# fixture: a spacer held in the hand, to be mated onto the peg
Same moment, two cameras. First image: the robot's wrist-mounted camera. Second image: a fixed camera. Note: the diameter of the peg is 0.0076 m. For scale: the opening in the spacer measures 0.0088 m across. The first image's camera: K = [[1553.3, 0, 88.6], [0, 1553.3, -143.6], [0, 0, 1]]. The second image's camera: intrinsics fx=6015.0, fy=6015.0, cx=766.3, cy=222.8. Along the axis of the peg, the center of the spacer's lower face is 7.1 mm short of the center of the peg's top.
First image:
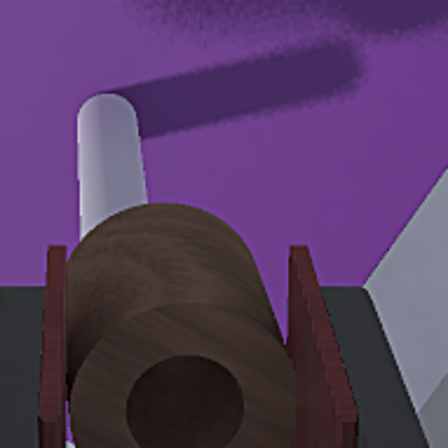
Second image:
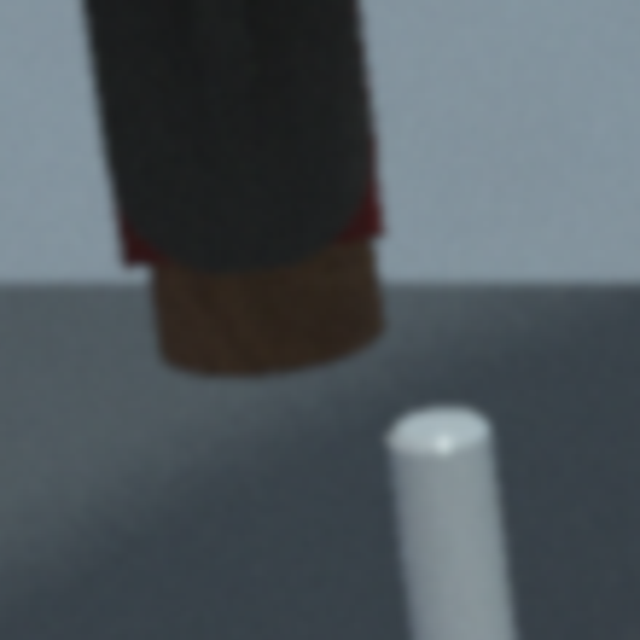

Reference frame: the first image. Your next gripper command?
Tilt the spacer's back end 2.6° left, pivoting on its leading end. Shift the spacer 3 mm left and 11 mm farther from the camera. Then push it straight on.
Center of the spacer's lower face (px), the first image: [159, 295]
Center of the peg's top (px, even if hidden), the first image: [127, 373]
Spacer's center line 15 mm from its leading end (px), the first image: [181, 392]
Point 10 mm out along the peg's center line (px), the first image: [132, 437]
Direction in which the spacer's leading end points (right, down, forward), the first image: [-0.06, -0.21, 0.98]
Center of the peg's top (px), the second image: [437, 424]
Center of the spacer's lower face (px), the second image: [273, 343]
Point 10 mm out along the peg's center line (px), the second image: [422, 298]
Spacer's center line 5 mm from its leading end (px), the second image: [264, 279]
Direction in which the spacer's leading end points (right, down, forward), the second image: [0.10, 0.95, 0.28]
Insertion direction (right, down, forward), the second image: [0.10, 0.94, 0.32]
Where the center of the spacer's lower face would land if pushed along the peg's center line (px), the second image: [284, 431]
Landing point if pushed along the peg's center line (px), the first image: [154, 256]
